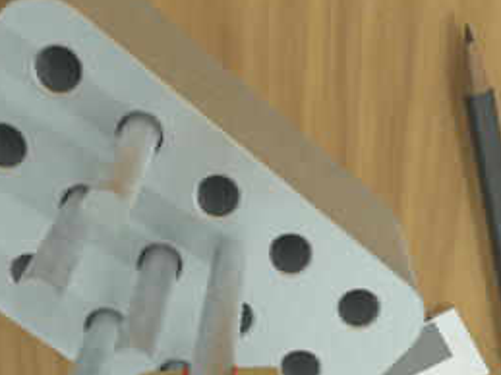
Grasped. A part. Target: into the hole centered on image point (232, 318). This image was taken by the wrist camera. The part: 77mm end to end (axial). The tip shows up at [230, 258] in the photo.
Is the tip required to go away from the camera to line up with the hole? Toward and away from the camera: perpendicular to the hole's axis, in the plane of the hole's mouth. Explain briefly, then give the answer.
Tip at [230, 258], hole at [232, 318]
Gap along the axis ≈ 0.2 mm
Pushed straight in, it lands at [230, 258]
Its miss has a component of 59.9 px toward the camera
Scale that way ≈ 4.19 px/mm
Offset = 59.9 / 4.19 = 14.3 mm
So: yes

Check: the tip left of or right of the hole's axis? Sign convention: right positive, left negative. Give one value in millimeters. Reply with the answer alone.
-1.8

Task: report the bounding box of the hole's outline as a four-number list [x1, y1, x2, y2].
[211, 300, 252, 336]

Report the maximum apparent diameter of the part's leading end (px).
35 px

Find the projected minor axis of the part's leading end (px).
33 px

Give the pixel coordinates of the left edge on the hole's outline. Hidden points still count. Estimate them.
[211, 316]

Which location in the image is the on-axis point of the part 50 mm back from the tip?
[212, 367]

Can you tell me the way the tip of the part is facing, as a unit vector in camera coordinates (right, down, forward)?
[0.00, -0.49, 0.87]

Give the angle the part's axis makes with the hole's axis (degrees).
1 deg

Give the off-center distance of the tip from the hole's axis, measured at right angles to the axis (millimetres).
14.4 mm
